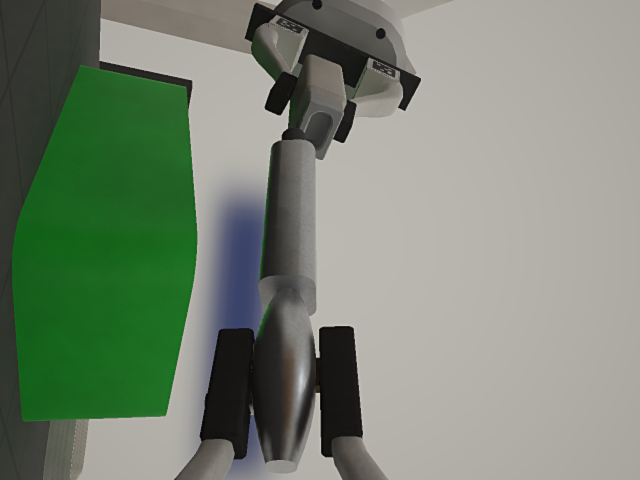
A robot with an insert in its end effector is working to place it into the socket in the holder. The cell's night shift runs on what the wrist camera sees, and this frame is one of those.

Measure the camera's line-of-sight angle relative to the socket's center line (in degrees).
26
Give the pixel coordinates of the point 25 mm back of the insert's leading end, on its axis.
(292, 208)
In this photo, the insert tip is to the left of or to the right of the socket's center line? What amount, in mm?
6.9 mm left
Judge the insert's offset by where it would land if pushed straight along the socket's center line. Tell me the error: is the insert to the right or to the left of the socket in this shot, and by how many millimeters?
To the left, 6.9 millimeters
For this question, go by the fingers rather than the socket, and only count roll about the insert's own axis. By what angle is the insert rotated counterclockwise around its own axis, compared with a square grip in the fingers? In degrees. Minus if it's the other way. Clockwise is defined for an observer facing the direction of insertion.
0
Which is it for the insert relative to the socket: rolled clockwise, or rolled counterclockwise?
Counterclockwise
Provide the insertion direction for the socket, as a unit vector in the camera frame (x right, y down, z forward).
[-0.02, -0.63, 0.77]
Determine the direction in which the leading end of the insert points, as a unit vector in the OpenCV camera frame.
[-0.01, -0.76, 0.65]
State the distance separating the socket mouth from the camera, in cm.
17.1 cm
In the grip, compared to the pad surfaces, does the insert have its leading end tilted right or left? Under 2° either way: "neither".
neither
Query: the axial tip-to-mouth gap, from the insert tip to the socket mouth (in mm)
26.9
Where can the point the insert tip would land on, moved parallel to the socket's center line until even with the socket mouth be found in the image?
(296, 108)
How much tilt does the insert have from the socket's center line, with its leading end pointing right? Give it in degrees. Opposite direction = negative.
0
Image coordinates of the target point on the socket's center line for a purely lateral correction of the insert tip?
(317, 172)
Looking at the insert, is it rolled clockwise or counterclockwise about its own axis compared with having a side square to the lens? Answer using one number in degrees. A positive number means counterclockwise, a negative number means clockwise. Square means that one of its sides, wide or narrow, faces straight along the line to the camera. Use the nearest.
5
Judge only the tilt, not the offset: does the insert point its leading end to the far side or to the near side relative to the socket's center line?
Near side
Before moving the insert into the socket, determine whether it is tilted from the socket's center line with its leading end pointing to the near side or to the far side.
Near side
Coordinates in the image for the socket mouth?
(316, 132)
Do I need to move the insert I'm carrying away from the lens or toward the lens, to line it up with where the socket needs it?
I need to move it away from the lens.
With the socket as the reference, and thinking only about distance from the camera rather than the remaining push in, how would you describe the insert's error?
Closer to the camera than the target
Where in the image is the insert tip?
(294, 146)
